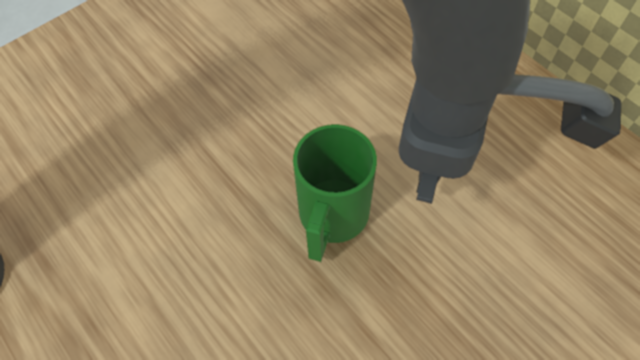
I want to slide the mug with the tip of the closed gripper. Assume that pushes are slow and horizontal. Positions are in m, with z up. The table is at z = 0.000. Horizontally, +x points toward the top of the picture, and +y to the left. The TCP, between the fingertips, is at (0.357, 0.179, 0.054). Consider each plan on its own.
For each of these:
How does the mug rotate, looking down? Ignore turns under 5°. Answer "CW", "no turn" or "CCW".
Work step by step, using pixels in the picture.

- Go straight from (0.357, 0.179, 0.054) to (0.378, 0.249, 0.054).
Center of mass: (332, 195)
Path: (424, 184) to (346, 164)
Looking along the push, its line passes 0.029 m right of the center of mass.
Pushing on the right turns it counterclockwise.
Answer: CCW

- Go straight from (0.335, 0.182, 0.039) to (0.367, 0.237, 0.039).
Center of mass: (332, 195)
Path: (421, 213) to (359, 182)
Looking along the push, its line passes 0.026 m right of the center of mass.
Pushing on the right turns it counterclockwise.
Answer: CCW
